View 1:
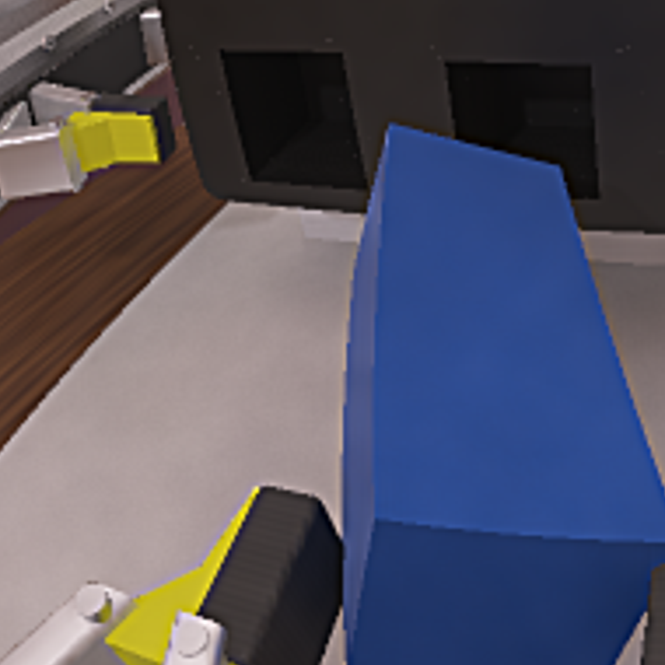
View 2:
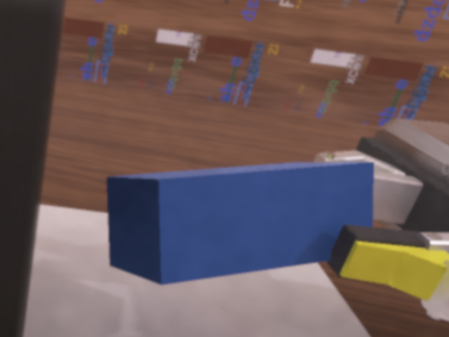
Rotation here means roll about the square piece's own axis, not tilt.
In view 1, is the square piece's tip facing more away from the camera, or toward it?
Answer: away
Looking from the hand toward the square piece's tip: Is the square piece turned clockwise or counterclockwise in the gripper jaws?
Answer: clockwise
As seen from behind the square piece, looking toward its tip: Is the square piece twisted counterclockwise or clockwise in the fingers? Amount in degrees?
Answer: 23° clockwise
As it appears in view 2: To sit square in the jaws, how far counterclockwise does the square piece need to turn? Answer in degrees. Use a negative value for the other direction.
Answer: -23
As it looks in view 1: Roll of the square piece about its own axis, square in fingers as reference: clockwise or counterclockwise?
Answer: clockwise
